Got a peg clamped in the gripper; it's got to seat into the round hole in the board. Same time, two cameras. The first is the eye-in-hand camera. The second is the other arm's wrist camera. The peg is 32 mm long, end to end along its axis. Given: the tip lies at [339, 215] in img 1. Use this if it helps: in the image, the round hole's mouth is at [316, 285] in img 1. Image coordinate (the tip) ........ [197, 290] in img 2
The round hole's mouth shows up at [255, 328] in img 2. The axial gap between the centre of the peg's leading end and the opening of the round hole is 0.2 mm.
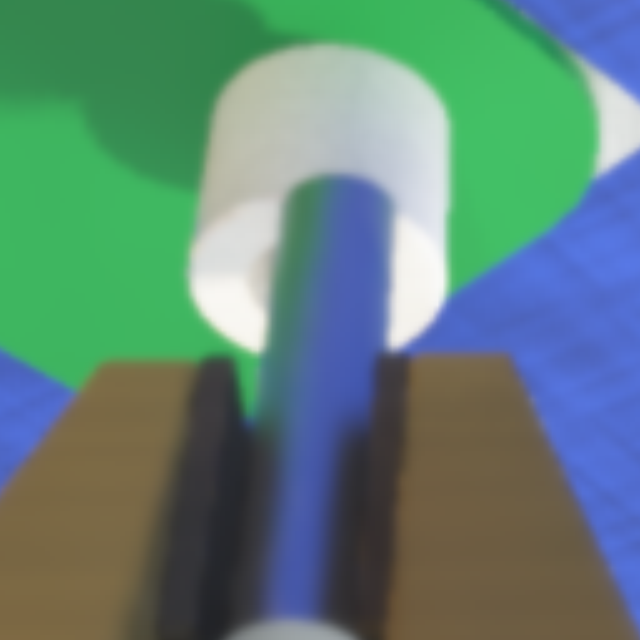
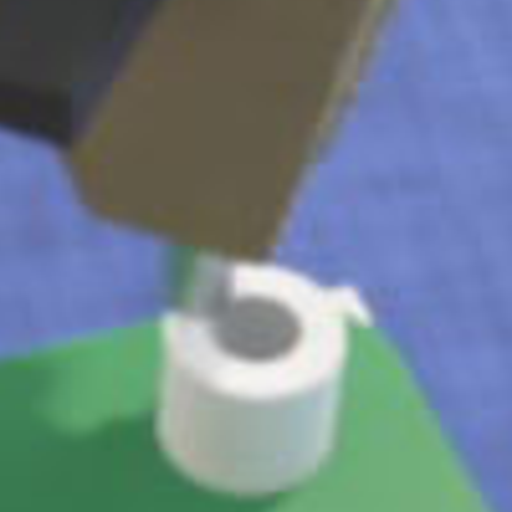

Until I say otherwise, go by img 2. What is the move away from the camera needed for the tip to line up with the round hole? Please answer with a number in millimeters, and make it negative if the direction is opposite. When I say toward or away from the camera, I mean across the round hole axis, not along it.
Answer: -4

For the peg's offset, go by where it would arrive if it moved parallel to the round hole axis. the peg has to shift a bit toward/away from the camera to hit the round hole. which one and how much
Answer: toward, 4 mm
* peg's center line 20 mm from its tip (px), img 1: [314, 466]
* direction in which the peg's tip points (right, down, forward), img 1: [-0.01, -0.61, 0.79]
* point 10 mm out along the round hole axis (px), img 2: [263, 257]
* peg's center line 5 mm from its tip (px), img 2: [199, 255]
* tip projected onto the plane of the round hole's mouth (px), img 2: [197, 292]
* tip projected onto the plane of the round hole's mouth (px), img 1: [339, 213]

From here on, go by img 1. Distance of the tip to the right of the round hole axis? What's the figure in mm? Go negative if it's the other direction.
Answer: 1

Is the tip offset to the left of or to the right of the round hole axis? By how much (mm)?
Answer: right, 1 mm
